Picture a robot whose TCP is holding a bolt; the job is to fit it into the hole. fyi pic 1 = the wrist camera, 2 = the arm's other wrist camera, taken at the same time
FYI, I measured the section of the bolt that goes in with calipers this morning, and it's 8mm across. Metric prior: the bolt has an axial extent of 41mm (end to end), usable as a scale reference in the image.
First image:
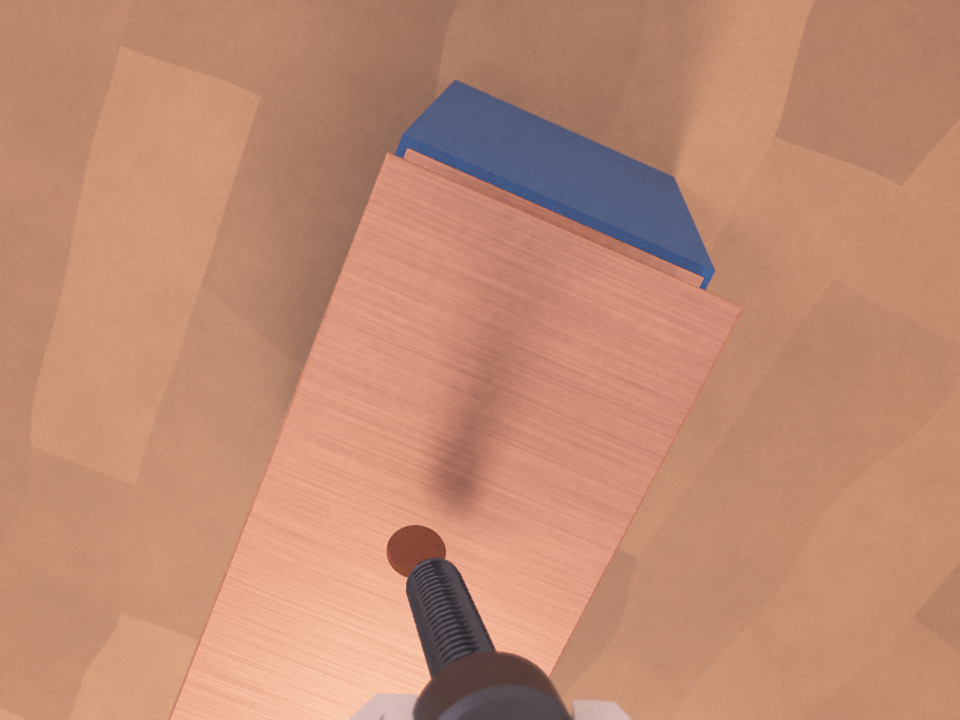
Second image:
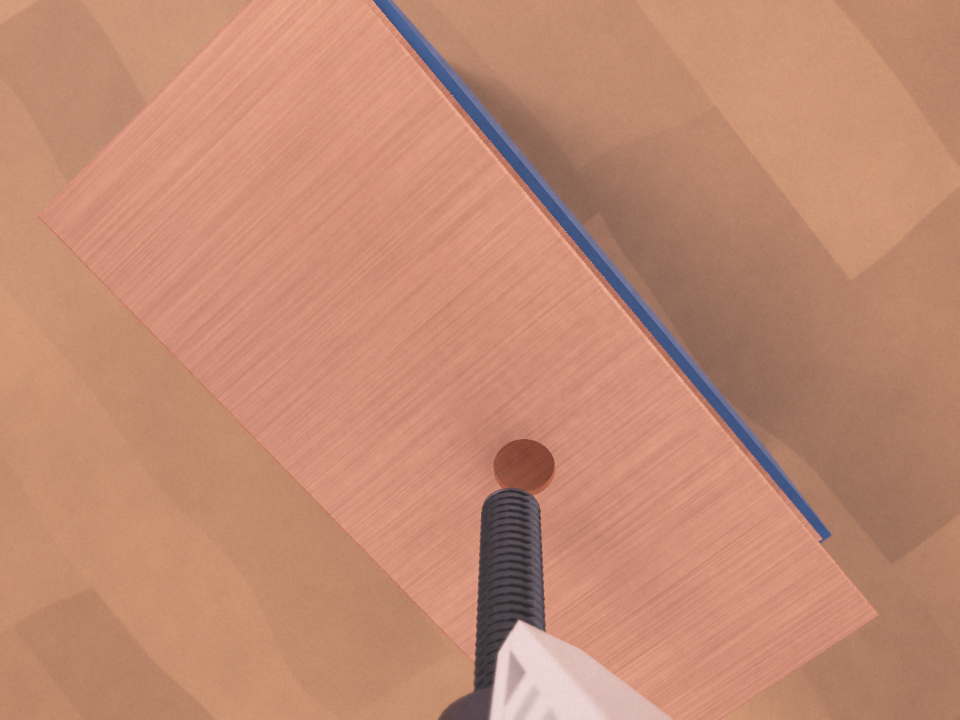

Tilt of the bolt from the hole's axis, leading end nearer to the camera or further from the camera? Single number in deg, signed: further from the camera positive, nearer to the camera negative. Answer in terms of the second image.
-15
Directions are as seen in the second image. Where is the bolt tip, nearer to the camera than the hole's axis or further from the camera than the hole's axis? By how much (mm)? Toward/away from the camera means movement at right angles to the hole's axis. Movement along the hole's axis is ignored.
Further, 2.6 mm
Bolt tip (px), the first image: (433, 583)
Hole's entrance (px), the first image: (416, 552)
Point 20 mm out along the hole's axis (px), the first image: (400, 630)
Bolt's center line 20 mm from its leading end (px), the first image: (460, 654)
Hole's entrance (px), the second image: (524, 468)
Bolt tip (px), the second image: (510, 509)
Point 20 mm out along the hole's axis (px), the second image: (526, 534)
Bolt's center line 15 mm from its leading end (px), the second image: (510, 593)
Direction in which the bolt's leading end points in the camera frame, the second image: [0.04, -0.51, 0.86]
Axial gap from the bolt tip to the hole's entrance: 7.9 mm
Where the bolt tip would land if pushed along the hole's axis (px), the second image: (510, 485)
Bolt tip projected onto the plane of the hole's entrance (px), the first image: (438, 556)
